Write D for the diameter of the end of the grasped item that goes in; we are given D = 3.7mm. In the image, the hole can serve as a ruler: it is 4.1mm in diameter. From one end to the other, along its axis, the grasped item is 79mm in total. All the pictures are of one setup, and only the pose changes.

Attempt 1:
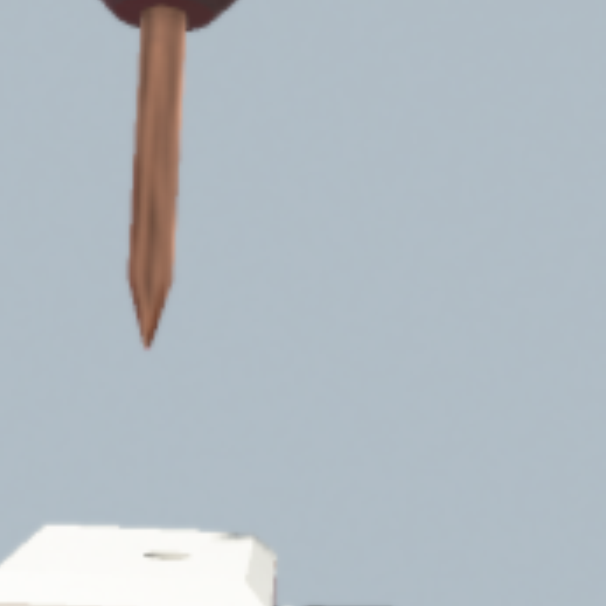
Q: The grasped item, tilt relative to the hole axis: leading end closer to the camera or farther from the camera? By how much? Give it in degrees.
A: 10 degrees closer

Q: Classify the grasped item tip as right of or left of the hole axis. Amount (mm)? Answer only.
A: 2 mm left
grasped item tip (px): (147, 347)
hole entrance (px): (168, 555)
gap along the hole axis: 17 mm

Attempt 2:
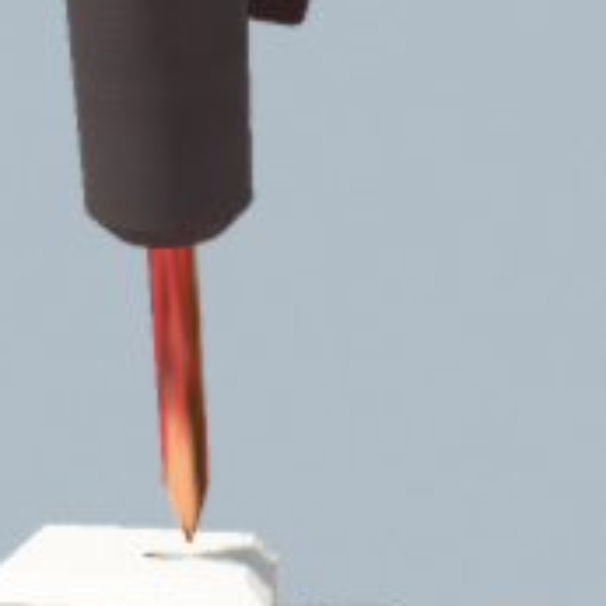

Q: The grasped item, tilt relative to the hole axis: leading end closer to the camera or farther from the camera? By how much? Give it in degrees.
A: 22 degrees farther

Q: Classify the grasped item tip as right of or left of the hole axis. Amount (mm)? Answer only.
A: 2 mm right
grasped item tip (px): (190, 541)
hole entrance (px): (168, 555)
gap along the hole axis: 1 mm

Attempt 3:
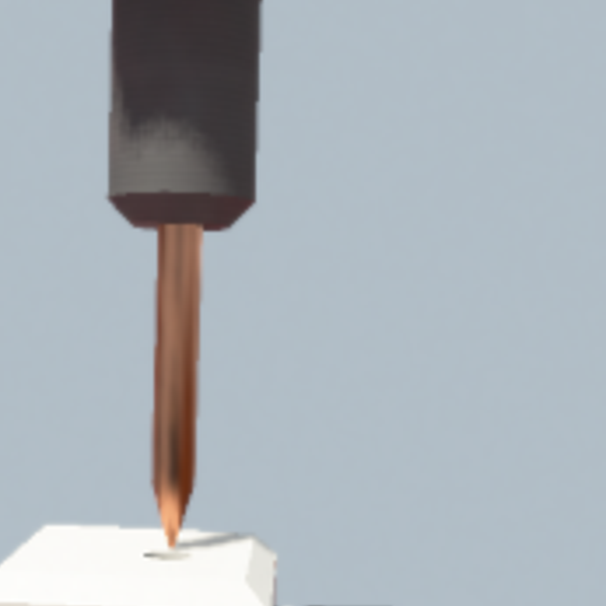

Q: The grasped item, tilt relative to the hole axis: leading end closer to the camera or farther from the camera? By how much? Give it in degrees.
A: 4 degrees closer

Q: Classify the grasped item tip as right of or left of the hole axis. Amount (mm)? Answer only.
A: 0 mm
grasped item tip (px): (171, 547)
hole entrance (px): (168, 555)
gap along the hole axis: 0 mm

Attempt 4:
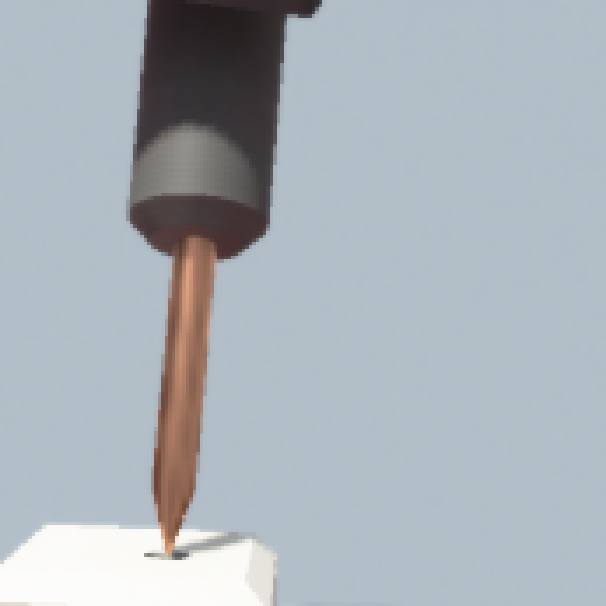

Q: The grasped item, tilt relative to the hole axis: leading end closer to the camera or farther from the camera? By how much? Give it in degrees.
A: 19 degrees closer

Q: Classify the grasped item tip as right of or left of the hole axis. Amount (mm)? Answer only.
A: 0 mm
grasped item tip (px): (167, 553)
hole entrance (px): (168, 555)
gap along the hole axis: 0 mm

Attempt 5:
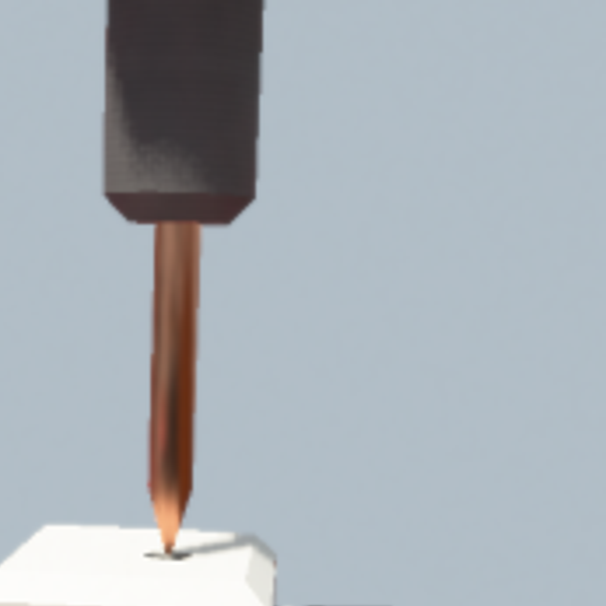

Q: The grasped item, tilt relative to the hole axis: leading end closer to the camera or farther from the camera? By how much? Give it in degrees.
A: 0 degrees

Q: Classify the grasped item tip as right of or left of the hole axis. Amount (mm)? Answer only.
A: 0 mm
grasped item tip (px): (168, 554)
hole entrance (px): (168, 555)
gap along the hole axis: 0 mm

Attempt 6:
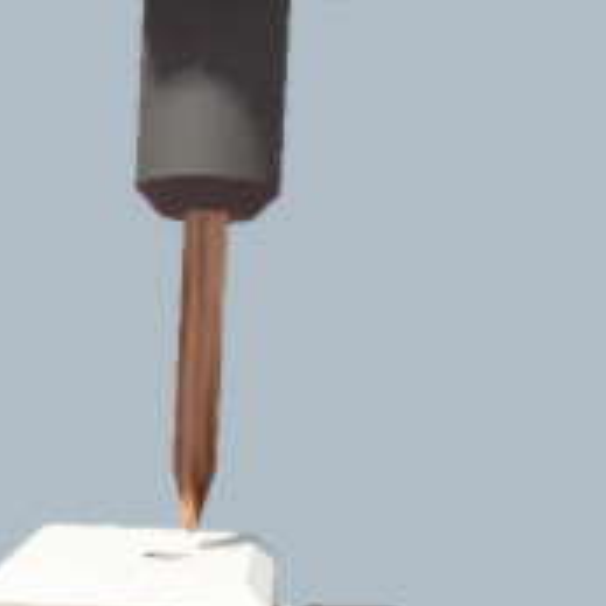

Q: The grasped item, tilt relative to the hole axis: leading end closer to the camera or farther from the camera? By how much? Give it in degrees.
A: 7 degrees closer

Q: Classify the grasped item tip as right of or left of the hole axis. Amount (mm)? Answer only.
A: 2 mm right
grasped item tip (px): (191, 534)
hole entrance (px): (168, 555)
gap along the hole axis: 1 mm

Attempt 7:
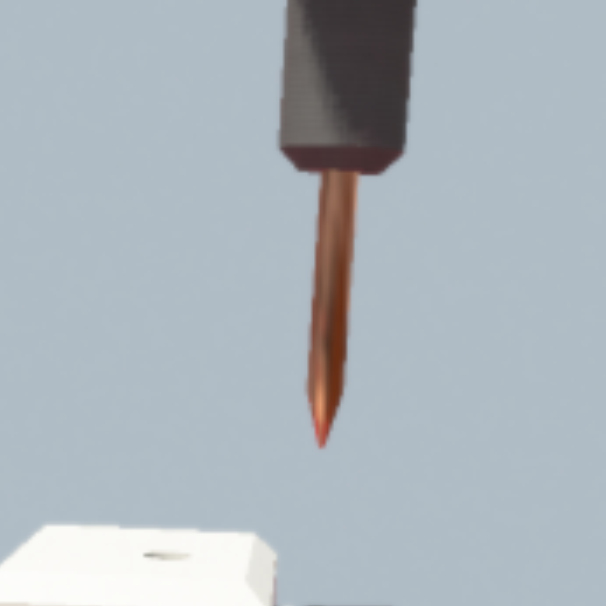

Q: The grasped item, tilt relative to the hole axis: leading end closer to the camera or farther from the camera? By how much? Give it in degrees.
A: 1 degree farther

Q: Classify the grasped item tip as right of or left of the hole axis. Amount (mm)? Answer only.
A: 14 mm right
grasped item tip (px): (321, 447)
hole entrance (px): (168, 555)
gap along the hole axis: 7 mm

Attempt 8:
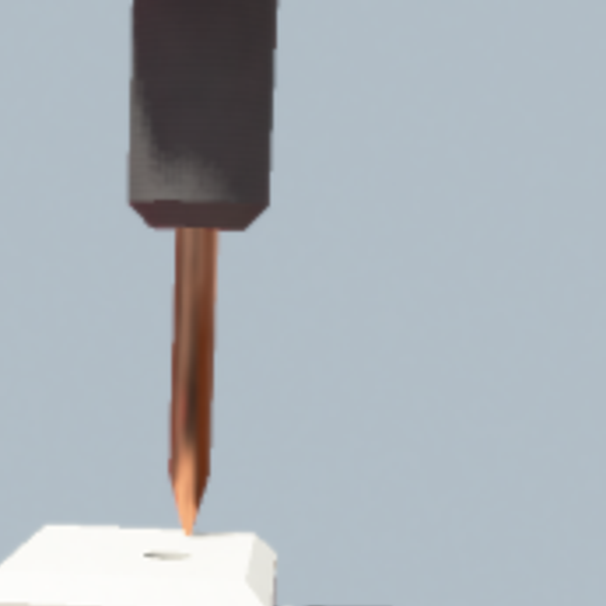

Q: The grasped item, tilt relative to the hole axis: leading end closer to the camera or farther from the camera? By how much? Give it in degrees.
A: 0 degrees

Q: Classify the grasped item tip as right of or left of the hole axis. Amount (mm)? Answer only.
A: 2 mm right
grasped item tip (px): (187, 535)
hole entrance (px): (168, 555)
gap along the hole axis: 0 mm
